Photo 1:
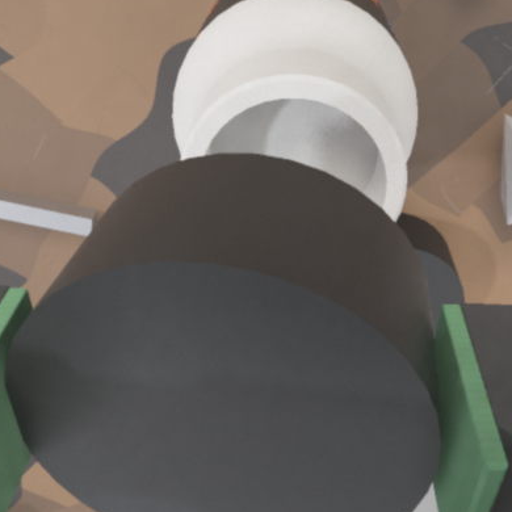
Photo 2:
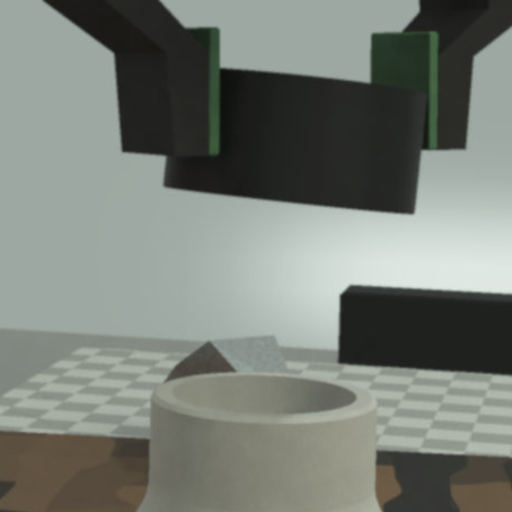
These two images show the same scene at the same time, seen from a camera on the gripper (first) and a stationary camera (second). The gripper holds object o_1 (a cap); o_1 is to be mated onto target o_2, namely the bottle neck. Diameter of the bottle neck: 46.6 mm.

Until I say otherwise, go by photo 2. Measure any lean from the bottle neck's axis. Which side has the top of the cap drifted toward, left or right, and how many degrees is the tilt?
Right, 5°

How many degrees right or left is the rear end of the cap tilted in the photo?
5° right.

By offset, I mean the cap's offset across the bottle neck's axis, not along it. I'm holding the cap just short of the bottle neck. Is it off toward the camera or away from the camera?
It's off away from the camera.

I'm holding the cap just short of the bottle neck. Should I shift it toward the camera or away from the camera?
I should shift it toward the camera.

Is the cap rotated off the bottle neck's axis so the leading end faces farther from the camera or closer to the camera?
Closer

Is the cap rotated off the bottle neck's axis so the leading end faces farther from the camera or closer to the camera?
Closer

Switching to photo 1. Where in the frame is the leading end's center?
[255, 309]

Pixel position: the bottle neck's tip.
[293, 189]

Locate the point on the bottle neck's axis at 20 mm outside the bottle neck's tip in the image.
[291, 241]

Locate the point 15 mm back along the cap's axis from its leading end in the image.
[235, 381]

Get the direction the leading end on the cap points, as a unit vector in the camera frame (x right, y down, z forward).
[0.12, -0.57, 0.81]

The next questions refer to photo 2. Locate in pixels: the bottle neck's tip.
[263, 393]

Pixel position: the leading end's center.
[288, 200]

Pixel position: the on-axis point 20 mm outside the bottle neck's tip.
[266, 297]

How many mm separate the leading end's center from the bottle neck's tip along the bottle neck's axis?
40 mm

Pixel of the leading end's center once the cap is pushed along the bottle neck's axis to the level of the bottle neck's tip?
[283, 391]

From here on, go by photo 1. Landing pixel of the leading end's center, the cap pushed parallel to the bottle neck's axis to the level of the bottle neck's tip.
[268, 188]

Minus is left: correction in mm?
5 mm
